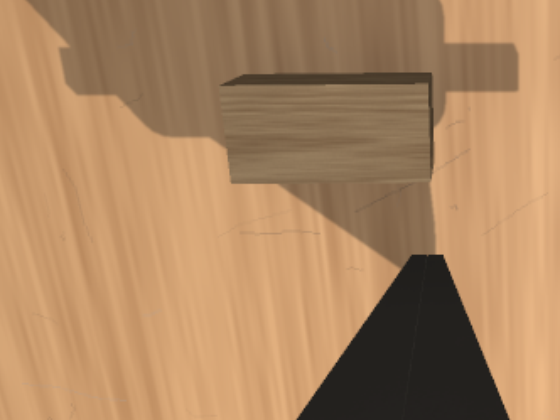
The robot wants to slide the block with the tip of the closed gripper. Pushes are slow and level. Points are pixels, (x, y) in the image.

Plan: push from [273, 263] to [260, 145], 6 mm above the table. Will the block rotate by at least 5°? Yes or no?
Yes

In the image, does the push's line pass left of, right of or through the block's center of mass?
Left of it

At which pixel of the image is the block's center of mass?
[334, 126]

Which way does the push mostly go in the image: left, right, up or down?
up
